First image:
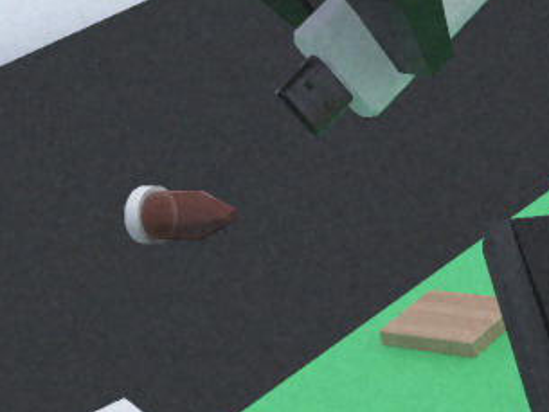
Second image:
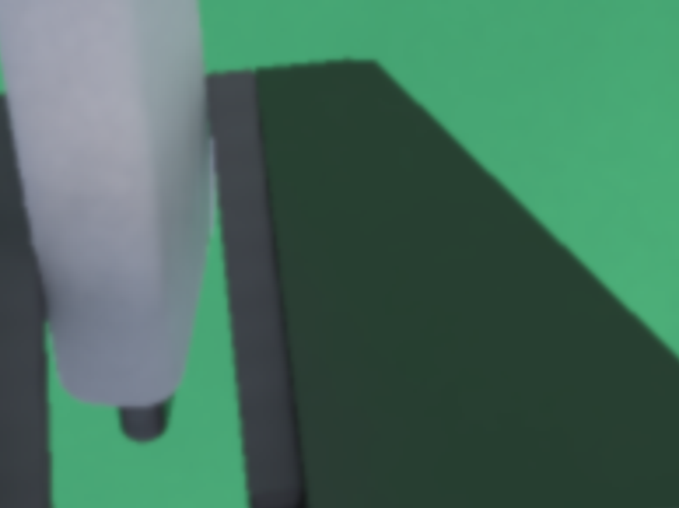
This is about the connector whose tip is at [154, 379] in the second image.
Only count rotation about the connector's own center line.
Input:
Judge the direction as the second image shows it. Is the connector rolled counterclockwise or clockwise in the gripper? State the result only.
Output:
clockwise
